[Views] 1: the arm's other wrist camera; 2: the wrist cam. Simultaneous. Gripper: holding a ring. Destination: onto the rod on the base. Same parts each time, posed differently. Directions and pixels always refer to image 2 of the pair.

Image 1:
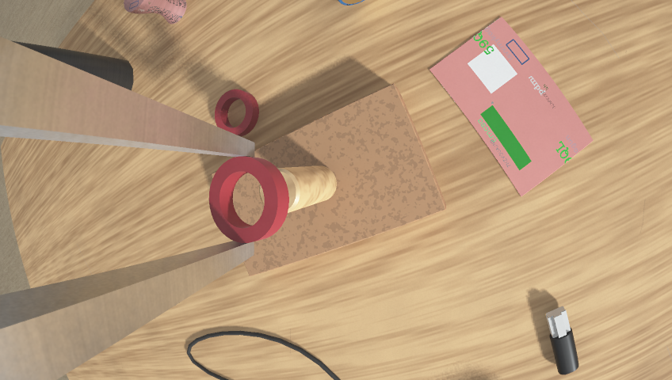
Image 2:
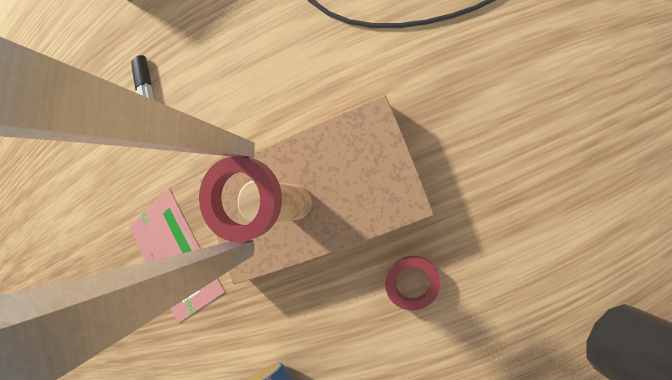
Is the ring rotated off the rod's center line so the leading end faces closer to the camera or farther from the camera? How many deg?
farther, 3°

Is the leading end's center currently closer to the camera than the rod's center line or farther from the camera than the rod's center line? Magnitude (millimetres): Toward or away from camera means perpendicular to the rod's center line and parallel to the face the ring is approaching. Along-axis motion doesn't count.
closer, 2 mm
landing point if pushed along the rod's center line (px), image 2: [261, 198]
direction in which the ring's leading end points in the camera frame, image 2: [0.18, -0.02, 0.98]
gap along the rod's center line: 14 mm

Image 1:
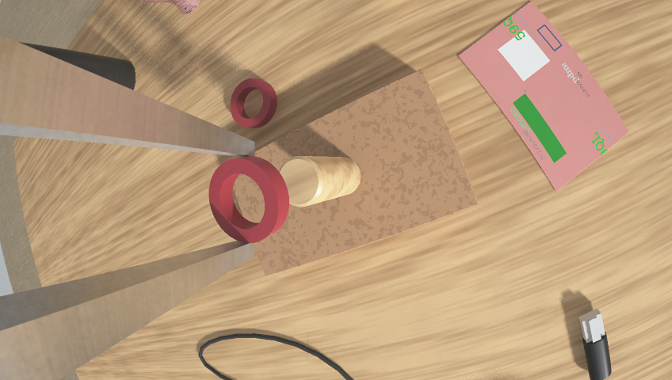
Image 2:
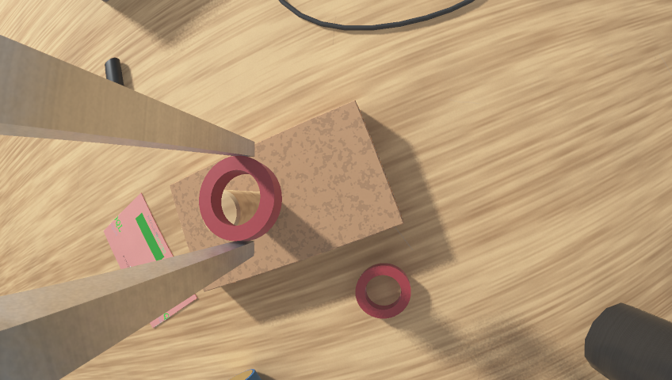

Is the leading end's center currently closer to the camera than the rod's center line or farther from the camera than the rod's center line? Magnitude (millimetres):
closer, 15 mm
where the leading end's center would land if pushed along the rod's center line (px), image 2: [251, 200]
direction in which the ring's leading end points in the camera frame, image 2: [0.18, 0.16, 0.97]
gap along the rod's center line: 7 mm
